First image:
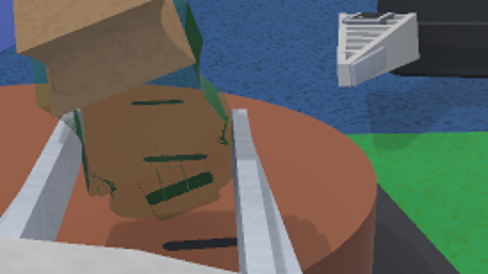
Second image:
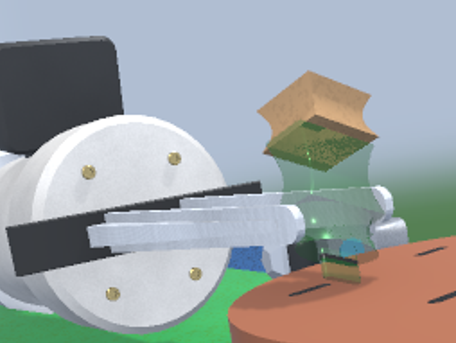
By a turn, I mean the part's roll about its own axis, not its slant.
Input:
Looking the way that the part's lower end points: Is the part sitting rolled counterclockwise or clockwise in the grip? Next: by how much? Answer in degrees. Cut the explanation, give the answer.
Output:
13° counterclockwise
